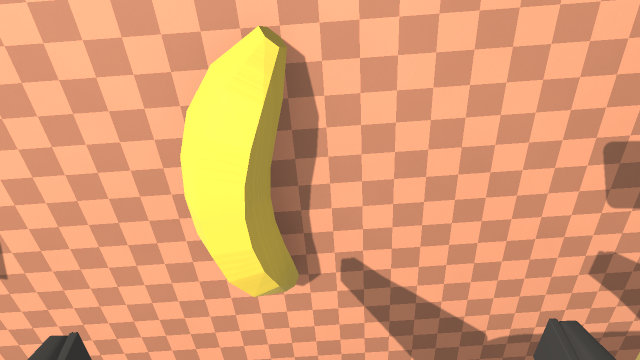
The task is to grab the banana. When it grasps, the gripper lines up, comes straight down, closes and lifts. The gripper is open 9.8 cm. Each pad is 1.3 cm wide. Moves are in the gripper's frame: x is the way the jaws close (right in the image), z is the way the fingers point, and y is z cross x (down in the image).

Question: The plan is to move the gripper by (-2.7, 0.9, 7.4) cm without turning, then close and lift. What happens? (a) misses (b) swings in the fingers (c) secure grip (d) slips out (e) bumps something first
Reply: c

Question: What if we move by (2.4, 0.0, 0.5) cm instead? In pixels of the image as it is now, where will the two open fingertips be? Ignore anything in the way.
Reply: (203, 326) and (632, 314)
